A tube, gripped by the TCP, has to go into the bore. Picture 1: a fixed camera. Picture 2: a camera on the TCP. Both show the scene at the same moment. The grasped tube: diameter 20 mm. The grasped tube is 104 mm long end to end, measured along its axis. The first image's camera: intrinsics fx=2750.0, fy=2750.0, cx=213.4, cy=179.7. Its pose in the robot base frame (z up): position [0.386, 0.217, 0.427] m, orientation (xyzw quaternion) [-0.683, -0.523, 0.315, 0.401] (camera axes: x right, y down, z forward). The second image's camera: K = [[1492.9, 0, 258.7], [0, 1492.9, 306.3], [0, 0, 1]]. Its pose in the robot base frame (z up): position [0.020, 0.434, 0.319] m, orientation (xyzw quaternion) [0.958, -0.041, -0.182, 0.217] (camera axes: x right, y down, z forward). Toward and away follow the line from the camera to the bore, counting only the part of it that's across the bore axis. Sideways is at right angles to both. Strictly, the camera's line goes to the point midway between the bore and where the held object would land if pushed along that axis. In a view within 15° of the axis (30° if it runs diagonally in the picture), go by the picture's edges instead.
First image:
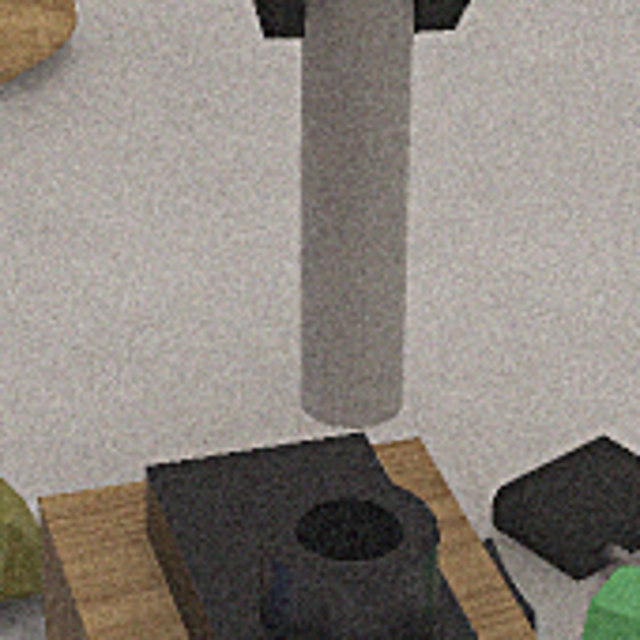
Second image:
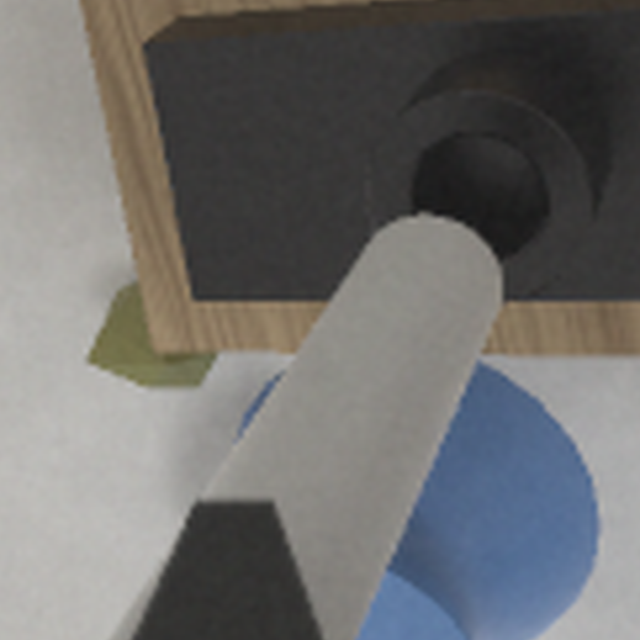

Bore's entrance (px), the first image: (349, 526)
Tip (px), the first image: (351, 399)
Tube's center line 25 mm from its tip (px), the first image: (353, 287)
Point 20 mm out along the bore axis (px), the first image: (351, 441)
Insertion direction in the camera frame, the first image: [0.01, 0.88, 0.48]
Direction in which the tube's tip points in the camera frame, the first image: [0.01, 0.87, 0.49]
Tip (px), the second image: (430, 282)
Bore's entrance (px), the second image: (475, 201)
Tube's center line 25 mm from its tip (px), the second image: (383, 368)
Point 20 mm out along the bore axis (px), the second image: (446, 254)
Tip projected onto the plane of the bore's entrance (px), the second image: (475, 201)
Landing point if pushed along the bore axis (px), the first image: (349, 526)
